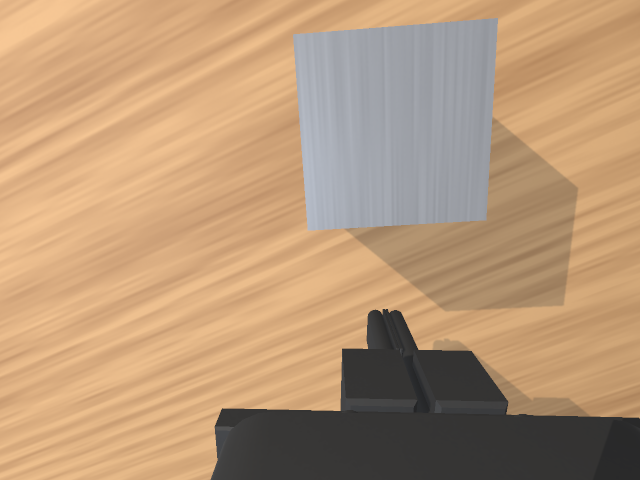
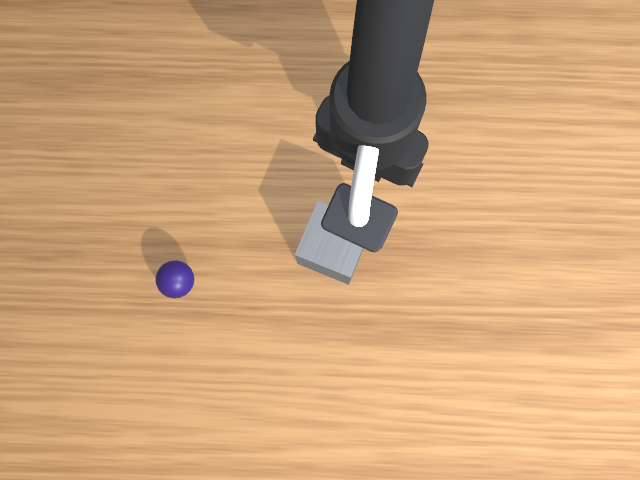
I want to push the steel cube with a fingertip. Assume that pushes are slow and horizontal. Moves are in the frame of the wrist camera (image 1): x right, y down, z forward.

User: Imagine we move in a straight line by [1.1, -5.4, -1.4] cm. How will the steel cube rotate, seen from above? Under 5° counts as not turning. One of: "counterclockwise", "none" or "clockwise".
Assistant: counterclockwise

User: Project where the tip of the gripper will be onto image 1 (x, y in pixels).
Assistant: [425, 175]

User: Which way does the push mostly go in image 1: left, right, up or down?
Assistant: up

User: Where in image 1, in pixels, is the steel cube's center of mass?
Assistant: [380, 137]

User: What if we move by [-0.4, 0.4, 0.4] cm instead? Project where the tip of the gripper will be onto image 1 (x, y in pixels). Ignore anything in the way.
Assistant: [372, 333]

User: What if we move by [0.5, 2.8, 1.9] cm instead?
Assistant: [386, 381]

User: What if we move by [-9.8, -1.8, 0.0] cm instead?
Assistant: [123, 278]

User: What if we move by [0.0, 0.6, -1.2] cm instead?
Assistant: [390, 353]
